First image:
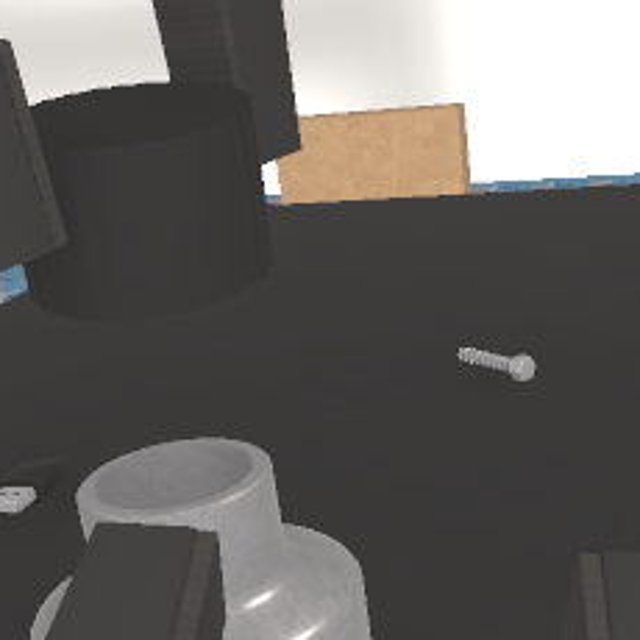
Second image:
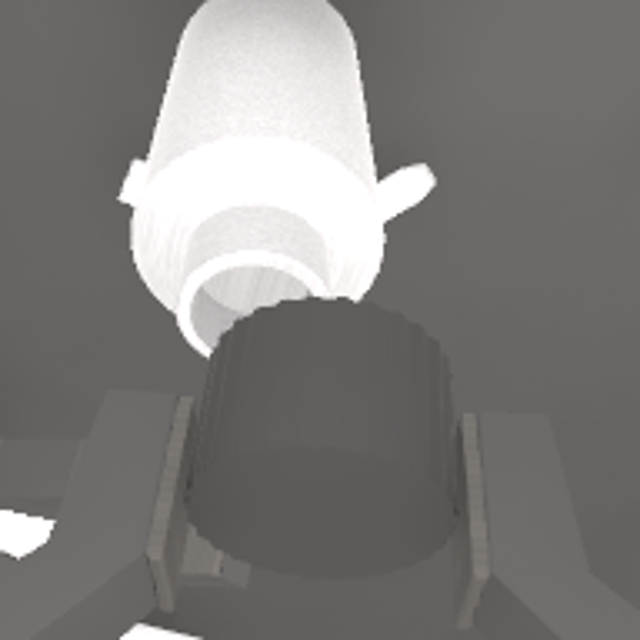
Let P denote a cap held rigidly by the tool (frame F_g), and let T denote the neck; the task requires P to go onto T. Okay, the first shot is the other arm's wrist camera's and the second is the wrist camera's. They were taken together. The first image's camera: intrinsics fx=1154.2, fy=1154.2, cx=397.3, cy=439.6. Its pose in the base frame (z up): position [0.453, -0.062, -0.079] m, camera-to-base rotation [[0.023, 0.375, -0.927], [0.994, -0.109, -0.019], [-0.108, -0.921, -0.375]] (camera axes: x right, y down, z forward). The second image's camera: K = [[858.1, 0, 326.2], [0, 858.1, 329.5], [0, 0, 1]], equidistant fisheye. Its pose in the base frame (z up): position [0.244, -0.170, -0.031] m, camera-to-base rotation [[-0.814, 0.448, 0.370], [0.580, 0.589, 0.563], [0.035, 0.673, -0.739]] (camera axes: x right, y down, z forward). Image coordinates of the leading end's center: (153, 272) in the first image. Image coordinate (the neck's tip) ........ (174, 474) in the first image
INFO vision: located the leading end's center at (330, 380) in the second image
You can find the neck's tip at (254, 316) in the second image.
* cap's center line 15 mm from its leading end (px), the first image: (133, 168)
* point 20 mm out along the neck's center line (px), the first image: (146, 336)
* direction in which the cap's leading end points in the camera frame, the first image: [0.07, 0.86, 0.50]
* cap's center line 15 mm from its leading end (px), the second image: (323, 471)
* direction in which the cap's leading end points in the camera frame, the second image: [0.06, -0.75, 0.66]
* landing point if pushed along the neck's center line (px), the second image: (324, 270)
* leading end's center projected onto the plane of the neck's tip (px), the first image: (184, 434)
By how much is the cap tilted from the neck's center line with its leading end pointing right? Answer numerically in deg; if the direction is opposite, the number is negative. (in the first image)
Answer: 0
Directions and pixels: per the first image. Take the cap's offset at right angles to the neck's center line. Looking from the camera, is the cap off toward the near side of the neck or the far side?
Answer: Far side
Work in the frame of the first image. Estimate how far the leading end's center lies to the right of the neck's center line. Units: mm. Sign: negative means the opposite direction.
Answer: 3
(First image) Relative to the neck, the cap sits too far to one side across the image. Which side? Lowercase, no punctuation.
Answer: right
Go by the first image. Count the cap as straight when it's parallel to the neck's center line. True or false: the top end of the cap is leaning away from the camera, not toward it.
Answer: False
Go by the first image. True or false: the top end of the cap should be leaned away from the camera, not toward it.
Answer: True
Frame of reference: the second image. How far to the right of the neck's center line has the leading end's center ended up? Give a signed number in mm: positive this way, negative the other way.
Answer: 12
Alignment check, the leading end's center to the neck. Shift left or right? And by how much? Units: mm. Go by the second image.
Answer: 12 mm left
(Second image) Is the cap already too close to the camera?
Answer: Yes
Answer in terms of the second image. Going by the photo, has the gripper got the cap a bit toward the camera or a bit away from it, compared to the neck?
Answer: A bit toward the camera, 10 mm.
